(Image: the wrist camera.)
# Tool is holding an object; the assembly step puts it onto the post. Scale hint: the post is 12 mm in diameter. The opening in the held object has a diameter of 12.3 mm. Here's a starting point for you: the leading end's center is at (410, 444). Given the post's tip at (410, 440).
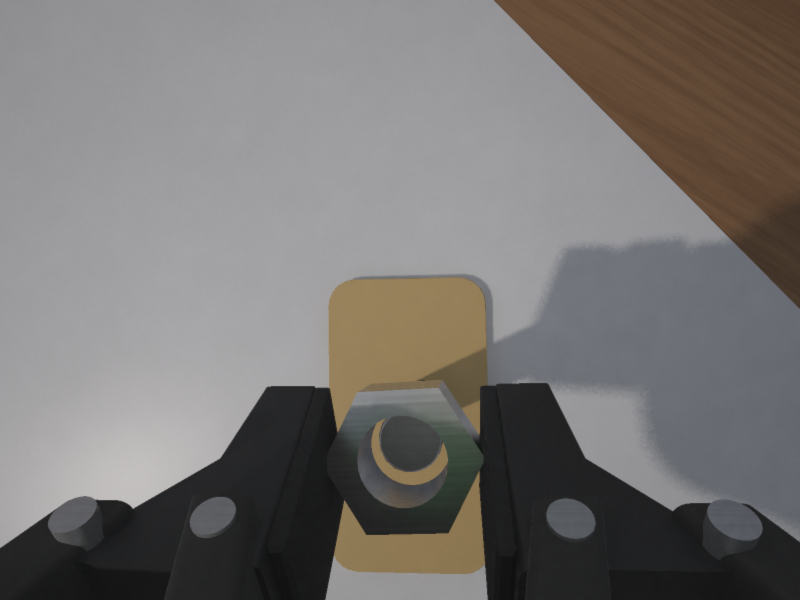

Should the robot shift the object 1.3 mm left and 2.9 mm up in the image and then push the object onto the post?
Not yet. That move goes the wrong way. Tilt the object's tail end 2° right, pivoting on its leading end. Move the object 1.3 mm left and 2.9 mm down in the image. Then slide it straight on.
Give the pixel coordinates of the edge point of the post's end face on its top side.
(410, 408)
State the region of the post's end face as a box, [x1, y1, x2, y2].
[379, 409, 441, 472]
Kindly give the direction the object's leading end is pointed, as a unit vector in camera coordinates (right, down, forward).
[0.12, 0.04, 0.99]
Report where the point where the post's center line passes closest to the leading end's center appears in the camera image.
(402, 463)
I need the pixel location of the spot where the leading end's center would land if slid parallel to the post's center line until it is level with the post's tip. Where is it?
(417, 424)
